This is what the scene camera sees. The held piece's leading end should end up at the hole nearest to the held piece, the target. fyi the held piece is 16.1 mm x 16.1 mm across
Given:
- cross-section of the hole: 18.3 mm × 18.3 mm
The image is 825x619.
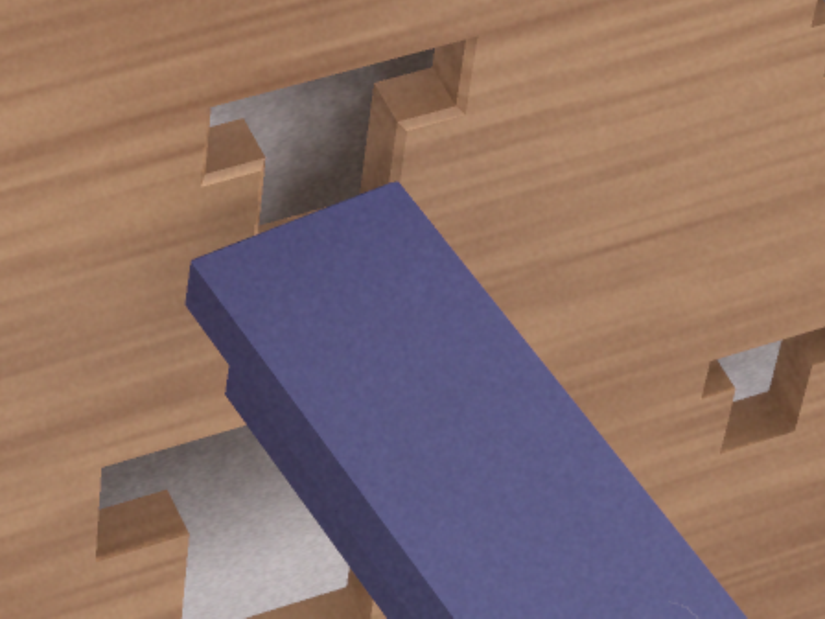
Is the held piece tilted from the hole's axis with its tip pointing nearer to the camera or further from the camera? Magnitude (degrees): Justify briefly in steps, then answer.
If it were straight, the held piece would be seen about 55° from end-on
It's seen about 59° from end-on
Its tail end leans 59 - 55 = 4° further from the camera, so its tip points nearer to the camera
=> 4° nearer
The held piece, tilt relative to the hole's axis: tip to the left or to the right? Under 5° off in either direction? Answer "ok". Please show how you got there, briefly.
Tip at (280, 296)
20 mm back along its center line: (441, 511)
If it were straight, that would be at (404, 523)
The difference has a component of 38.5 px to the right
At about 15.64 px/mm, that's 38.5 / 15.64 = 2.5 mm
Its tail end leans asin(2.5 / 20) = 7° that way, so its tip points to the left
=> Left
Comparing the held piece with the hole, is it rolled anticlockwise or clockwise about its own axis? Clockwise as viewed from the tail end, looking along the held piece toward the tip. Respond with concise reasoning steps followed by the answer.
Across its tip, its midline runs from (177, 337) to (380, 256)
Matched to the hole, that would run from (176, 339) to (380, 254)
So it's rolled about 2° clockwise
=> Clockwise
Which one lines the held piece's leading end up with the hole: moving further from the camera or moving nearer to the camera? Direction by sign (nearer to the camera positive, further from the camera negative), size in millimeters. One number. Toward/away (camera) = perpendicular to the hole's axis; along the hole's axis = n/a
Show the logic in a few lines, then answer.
Tip at (280, 296), hole at (332, 171)
Gap along the axis ≈ 3.9 mm
Pushed straight in, it lands at (257, 254)
Its miss has a component of 36.1 px further from the camera
Scale that way ≈ 8.69 px/mm
Offset = 36.1 / 8.69 = 4.2 mm
=> 4.2
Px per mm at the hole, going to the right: 14.9
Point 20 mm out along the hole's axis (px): (459, 392)
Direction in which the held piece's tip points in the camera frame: [-0.50, -0.63, 0.59]
